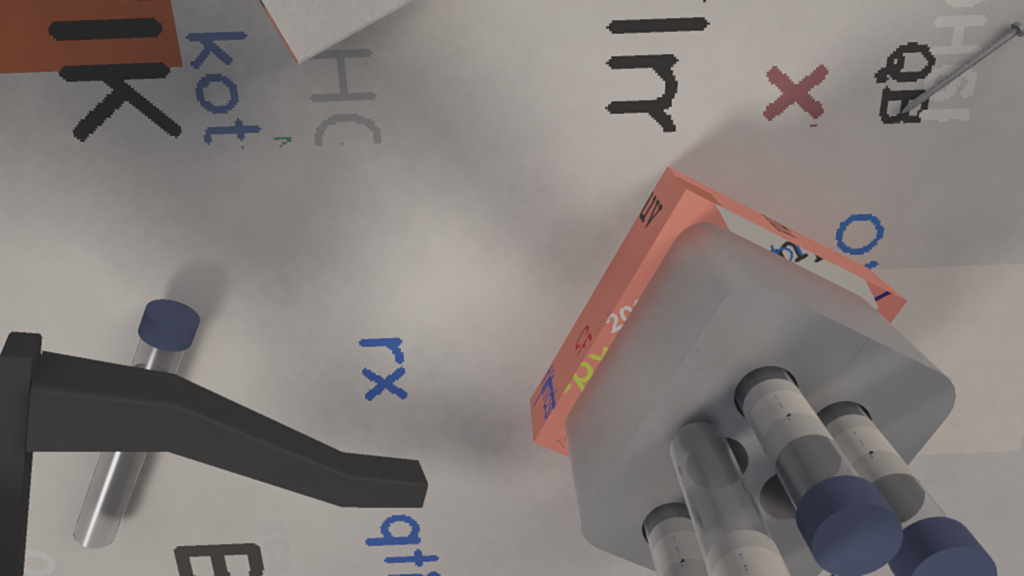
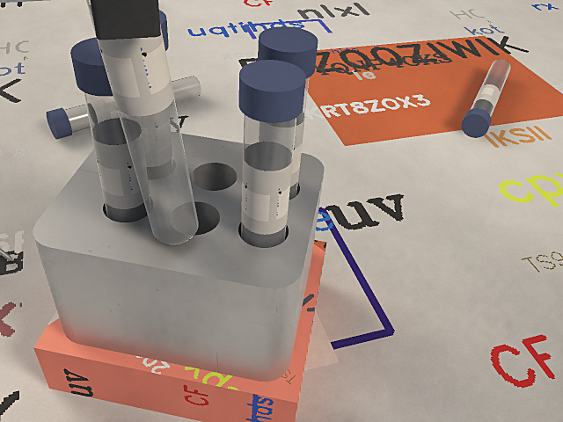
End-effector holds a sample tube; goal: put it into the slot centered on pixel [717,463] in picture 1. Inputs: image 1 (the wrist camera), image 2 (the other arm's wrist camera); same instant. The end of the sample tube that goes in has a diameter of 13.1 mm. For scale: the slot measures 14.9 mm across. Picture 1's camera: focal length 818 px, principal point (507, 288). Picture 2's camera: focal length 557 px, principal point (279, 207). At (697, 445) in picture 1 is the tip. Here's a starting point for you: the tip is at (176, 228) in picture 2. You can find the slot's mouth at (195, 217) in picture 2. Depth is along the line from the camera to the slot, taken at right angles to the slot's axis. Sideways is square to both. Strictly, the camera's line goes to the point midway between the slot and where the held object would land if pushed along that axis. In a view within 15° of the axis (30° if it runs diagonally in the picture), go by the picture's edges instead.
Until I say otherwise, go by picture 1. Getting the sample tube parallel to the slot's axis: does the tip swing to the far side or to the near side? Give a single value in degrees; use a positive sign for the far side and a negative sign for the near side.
-7

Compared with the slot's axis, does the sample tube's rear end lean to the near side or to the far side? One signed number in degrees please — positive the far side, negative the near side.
-7

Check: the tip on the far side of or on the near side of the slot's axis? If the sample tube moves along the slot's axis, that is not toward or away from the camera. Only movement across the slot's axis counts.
near side

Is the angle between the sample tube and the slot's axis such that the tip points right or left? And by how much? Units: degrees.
right, 1°
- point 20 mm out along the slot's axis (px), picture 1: (741, 517)
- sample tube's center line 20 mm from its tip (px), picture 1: (715, 490)
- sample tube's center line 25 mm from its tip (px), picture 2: (160, 163)
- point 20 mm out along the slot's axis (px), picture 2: (192, 164)
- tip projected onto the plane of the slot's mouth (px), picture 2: (176, 234)
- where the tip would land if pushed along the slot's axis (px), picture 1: (695, 440)
